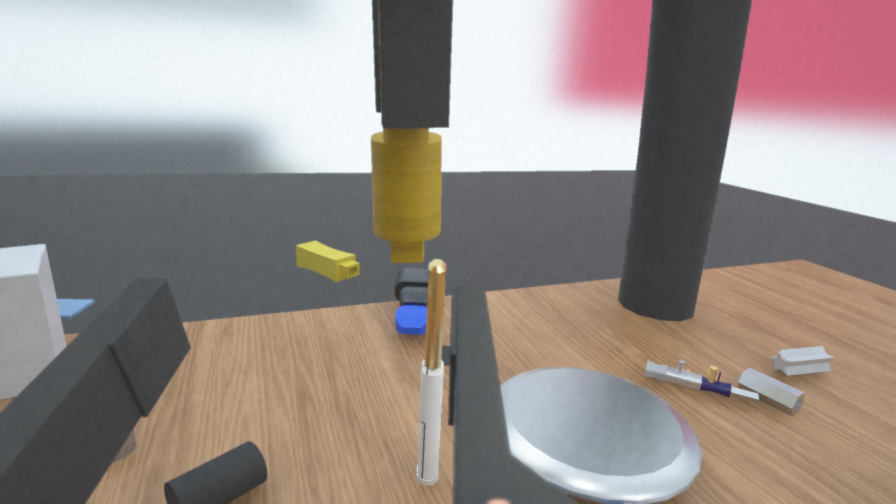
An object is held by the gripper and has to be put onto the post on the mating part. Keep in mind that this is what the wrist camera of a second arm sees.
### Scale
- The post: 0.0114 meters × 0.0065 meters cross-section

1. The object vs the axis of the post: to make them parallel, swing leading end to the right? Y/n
no
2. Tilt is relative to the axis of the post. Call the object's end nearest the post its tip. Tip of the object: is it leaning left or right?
Right.
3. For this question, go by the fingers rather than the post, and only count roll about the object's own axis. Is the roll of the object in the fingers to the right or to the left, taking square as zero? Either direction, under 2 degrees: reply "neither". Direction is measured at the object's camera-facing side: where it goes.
left
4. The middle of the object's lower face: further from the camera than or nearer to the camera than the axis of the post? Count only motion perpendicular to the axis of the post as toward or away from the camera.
nearer
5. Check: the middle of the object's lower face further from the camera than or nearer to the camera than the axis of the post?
nearer
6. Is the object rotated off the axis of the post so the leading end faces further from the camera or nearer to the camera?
further
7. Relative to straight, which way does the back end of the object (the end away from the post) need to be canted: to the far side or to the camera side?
Far side
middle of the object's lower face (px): (407, 253)
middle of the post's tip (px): (437, 262)
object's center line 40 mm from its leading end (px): (406, 136)
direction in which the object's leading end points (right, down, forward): [-0.02, 0.92, 0.39]
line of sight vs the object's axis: 67 degrees
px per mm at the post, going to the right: 2.7
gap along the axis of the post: 6.2 mm
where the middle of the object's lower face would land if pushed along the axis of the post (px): (407, 270)
